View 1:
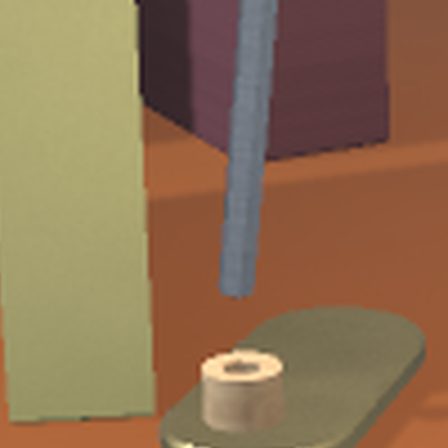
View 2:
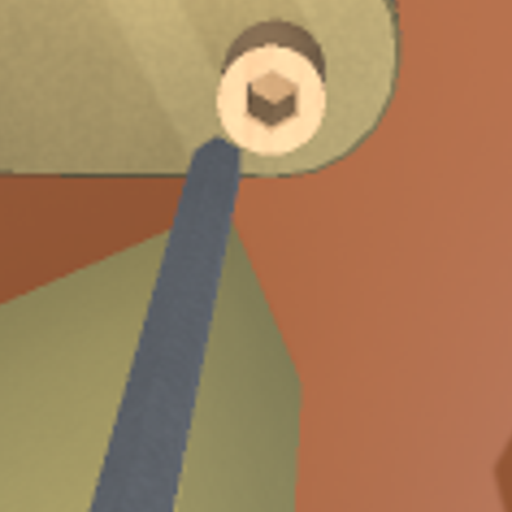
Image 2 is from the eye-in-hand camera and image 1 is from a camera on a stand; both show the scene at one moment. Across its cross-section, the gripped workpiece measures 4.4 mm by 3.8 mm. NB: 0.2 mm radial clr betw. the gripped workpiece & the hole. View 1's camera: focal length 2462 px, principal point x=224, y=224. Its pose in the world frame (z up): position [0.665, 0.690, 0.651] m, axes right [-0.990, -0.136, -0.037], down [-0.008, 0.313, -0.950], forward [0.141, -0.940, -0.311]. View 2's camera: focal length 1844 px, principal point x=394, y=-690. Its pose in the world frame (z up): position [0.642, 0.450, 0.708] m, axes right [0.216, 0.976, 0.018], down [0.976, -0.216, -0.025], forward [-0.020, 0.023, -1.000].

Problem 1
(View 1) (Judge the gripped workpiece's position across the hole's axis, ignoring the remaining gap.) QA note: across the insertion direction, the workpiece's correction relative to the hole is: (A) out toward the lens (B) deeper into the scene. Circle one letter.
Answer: A

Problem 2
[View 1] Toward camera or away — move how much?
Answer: 4 mm toward the camera.

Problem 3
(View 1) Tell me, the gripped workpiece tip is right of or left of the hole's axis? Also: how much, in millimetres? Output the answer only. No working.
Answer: 0 mm

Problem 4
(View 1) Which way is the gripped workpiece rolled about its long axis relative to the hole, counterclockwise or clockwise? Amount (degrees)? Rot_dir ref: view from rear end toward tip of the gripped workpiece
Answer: Counterclockwise, 2 degrees

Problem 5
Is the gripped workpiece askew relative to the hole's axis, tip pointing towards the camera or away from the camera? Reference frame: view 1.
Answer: Away

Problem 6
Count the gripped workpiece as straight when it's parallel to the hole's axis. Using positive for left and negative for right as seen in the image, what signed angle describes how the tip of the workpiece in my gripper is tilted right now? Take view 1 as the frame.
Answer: 6°

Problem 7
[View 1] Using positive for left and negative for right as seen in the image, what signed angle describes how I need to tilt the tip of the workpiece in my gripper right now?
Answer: -6°

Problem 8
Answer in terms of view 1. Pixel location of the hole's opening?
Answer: x=242, y=366

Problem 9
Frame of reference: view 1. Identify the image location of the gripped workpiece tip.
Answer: x=235, y=292

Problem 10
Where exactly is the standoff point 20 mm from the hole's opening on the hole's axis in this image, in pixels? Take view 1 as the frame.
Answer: x=236, y=200

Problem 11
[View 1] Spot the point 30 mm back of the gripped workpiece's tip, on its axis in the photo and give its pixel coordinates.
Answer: x=255, y=43

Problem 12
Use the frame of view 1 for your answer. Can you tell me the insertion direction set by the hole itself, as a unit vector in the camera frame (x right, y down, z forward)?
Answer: [0.04, 0.95, 0.31]

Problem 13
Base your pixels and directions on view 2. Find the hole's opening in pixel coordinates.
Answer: x=271, y=100

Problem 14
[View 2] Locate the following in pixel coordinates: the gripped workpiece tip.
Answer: x=217, y=162

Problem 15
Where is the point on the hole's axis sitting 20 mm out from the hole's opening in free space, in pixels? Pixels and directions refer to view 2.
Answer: x=258, y=207

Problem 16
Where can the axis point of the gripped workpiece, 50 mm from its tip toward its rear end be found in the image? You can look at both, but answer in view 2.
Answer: x=146, y=450

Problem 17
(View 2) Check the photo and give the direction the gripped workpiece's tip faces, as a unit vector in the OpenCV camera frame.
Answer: [-0.02, 0.14, 0.99]

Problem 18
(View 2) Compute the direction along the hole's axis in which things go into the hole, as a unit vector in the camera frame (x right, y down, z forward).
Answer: [-0.02, 0.02, 1.00]

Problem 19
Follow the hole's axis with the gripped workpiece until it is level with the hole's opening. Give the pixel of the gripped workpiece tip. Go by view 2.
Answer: x=224, y=124

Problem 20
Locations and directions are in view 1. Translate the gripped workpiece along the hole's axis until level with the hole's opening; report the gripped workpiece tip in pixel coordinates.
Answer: x=237, y=352

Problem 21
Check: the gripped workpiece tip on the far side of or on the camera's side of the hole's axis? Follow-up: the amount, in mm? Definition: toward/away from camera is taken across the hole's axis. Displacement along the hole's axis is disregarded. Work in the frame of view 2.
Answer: Far side, 3 mm

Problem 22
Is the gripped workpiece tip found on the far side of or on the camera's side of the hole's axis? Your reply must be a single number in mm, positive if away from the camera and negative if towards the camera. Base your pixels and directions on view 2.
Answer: 3
